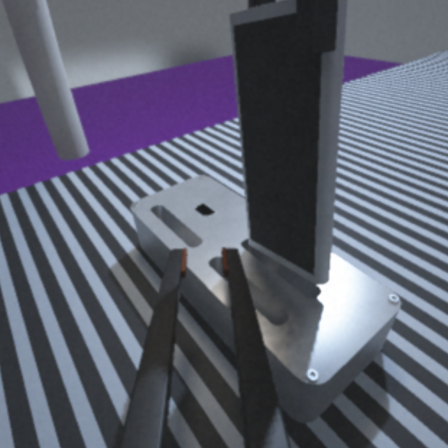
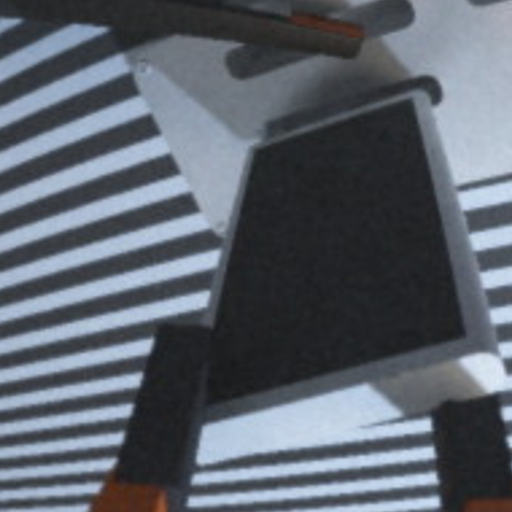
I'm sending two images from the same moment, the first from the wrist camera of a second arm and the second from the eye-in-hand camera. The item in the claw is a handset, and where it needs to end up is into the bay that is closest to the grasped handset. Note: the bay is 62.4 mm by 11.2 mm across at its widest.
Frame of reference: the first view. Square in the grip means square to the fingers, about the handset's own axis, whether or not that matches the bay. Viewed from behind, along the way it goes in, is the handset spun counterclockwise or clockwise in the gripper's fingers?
counterclockwise
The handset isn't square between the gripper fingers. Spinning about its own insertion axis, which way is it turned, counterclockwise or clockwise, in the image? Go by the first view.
counterclockwise
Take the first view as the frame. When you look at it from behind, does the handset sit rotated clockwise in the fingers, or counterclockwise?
counterclockwise
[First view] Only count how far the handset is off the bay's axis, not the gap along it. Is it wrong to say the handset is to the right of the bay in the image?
No
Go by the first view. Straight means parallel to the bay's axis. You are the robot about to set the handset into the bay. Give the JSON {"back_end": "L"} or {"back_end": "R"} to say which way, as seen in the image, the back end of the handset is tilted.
{"back_end": "L"}
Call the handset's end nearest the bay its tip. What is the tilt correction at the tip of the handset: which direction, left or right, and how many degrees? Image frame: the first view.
Left, 5°
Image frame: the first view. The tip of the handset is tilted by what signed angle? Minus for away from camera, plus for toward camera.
+8°
